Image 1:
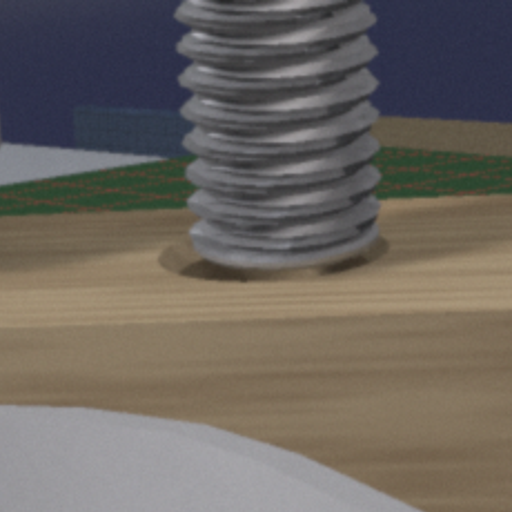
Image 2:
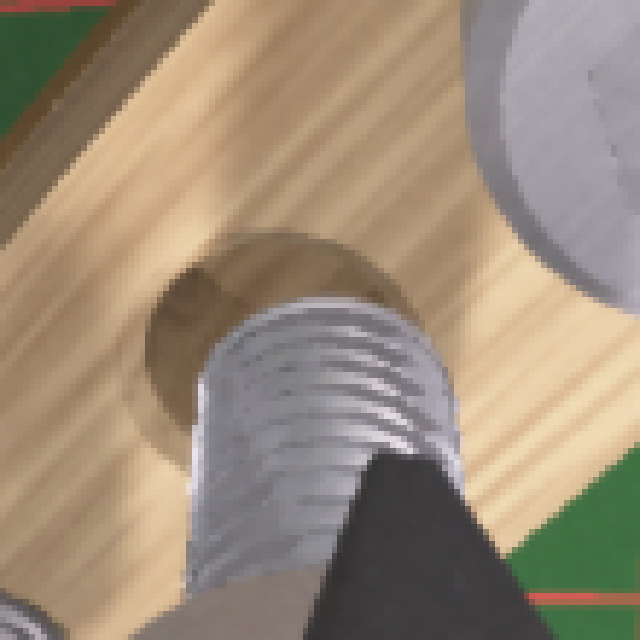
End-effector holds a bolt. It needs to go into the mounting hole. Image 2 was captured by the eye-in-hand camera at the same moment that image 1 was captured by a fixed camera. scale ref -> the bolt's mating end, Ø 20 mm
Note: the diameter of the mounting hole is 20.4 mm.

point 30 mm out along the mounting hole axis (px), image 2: (239, 609)

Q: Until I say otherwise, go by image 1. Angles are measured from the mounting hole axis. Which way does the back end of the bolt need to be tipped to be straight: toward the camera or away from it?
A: The back end needs to be tipped away from the camera.

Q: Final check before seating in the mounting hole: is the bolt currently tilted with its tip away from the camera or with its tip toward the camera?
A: It is tilted with its tip 4° away from the camera.
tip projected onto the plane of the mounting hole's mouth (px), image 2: (328, 386)
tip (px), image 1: (285, 243)

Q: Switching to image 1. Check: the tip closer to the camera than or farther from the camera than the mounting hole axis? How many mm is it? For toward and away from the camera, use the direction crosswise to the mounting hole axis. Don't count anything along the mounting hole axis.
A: closer, 4.3 mm

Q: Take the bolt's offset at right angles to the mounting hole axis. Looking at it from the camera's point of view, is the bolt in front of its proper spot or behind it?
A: front
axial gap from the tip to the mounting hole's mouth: 1.8 mm
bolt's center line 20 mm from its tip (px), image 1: (276, 48)
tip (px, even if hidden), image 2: (327, 399)
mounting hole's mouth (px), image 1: (272, 251)

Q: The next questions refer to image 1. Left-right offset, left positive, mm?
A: -1.4 mm
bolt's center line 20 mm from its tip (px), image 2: (329, 561)
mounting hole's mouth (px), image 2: (272, 370)
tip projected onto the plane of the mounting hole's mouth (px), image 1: (286, 260)
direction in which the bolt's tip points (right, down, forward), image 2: [0.02, -0.70, 0.71]

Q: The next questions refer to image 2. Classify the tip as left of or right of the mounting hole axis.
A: right

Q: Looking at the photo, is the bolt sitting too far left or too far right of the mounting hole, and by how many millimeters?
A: Too far right, 4.4 mm
